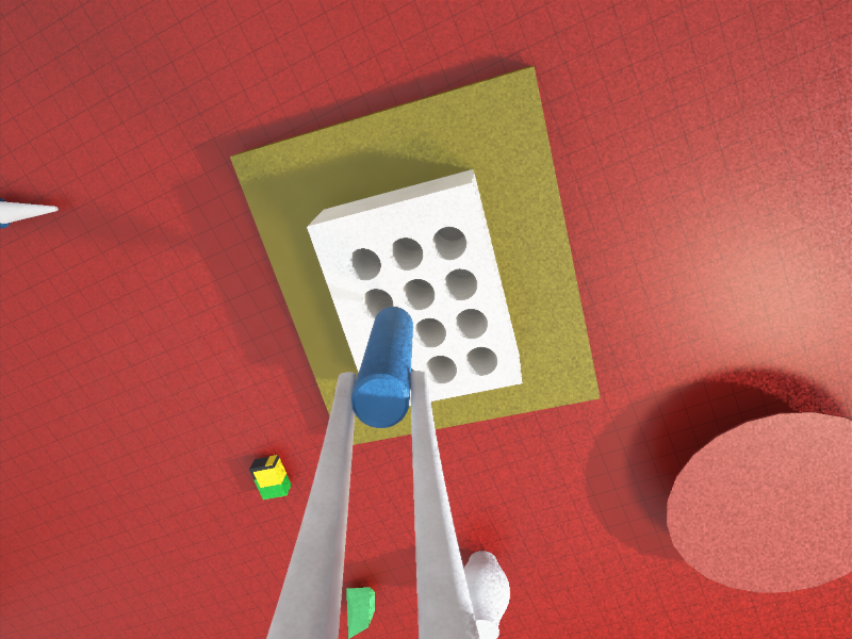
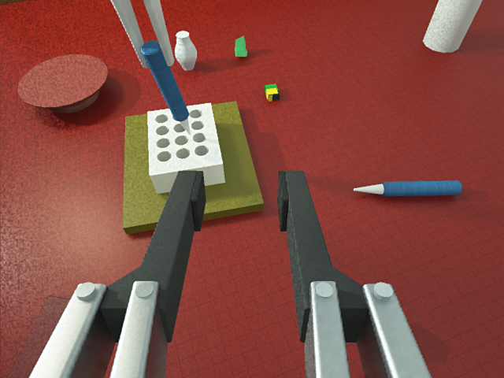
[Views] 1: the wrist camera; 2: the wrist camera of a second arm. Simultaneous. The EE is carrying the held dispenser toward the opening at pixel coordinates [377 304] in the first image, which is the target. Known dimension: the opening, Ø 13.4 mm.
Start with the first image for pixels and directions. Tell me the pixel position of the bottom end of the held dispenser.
[396, 308]
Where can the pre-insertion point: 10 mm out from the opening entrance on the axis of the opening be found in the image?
[373, 313]
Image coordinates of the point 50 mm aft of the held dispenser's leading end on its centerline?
[390, 343]
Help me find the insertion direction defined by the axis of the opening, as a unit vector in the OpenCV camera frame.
[0.10, -0.40, 0.91]
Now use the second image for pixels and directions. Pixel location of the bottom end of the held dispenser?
[190, 134]
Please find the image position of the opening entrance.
[199, 137]
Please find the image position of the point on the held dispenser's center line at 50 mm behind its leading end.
[173, 98]
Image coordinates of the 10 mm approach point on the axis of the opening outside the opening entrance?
[198, 130]
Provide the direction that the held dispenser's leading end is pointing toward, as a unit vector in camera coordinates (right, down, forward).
[0.11, 0.45, 0.89]
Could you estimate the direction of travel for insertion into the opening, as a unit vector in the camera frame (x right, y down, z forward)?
[0.01, 0.59, 0.81]
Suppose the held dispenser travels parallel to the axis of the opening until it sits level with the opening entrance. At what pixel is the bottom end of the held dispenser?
[190, 137]
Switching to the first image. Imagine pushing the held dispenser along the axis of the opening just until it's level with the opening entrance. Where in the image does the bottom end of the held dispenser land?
[398, 303]
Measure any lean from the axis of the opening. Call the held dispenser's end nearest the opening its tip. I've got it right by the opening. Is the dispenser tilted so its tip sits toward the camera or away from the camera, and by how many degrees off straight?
Tip away from the camera, 10.5°
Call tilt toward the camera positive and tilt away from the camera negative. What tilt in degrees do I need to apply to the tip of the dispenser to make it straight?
+10.5°
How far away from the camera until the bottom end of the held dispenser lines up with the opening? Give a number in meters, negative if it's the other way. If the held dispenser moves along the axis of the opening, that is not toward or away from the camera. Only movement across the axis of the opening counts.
+0.003
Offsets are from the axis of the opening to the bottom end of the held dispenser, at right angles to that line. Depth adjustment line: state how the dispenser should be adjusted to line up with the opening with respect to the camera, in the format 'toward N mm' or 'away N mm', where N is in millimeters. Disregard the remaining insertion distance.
away 3 mm
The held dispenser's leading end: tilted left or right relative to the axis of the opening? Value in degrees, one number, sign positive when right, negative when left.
-1.5
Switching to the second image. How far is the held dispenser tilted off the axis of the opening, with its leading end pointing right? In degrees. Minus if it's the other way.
+7.7
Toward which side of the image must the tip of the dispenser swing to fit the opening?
Left
